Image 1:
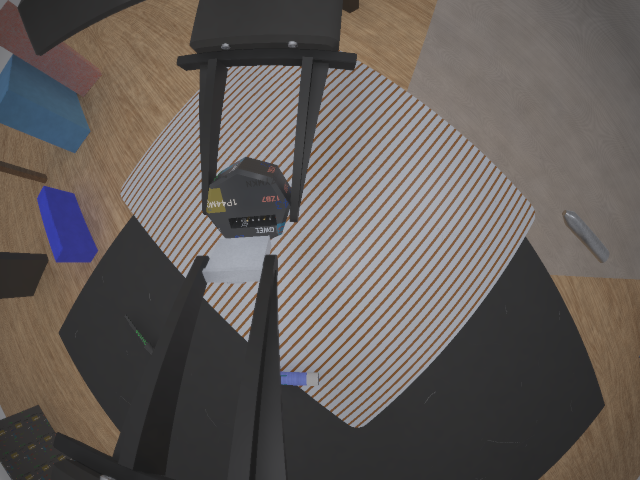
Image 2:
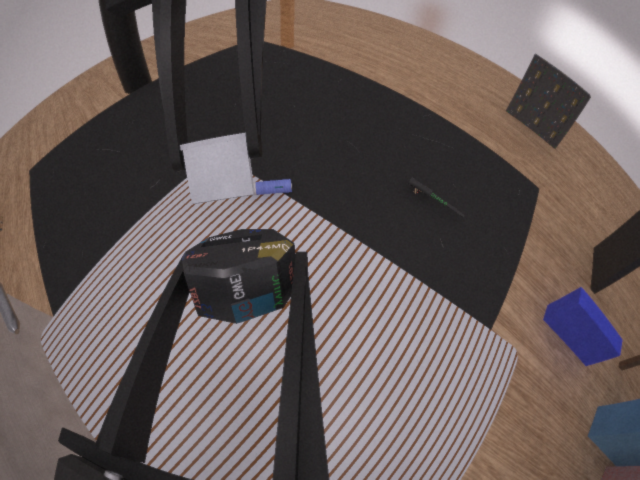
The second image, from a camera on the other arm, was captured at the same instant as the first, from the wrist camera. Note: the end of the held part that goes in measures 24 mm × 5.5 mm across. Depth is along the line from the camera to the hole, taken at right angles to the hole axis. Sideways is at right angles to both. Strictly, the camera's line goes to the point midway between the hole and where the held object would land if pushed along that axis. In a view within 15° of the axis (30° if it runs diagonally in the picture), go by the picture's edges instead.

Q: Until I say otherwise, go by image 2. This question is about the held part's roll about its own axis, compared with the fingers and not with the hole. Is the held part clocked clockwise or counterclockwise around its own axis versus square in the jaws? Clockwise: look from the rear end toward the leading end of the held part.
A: counterclockwise

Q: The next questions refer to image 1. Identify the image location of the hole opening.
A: [252, 221]

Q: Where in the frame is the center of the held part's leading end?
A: [245, 241]

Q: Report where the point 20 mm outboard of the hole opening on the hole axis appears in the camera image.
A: [243, 245]

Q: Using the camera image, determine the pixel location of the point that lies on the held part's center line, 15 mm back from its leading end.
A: [237, 263]

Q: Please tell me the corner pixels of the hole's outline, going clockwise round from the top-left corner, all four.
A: [228, 218], [275, 214], [277, 225], [231, 228]

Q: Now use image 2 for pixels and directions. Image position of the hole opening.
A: [231, 240]

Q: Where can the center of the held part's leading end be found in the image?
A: [223, 198]

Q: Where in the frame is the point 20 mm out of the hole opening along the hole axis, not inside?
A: [222, 191]

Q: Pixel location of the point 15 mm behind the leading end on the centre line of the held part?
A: [217, 159]

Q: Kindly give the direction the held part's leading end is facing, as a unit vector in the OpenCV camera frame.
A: [0.09, 0.93, 0.37]

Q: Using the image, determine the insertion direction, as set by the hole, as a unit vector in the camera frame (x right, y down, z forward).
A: [0.09, 0.93, 0.37]

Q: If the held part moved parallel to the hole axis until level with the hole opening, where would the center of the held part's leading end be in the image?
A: [231, 240]

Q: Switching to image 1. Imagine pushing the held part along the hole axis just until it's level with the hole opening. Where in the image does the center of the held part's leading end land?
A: [252, 221]

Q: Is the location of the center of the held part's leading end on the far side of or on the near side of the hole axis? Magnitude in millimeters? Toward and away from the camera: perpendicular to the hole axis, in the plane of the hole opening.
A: 0.0 mm
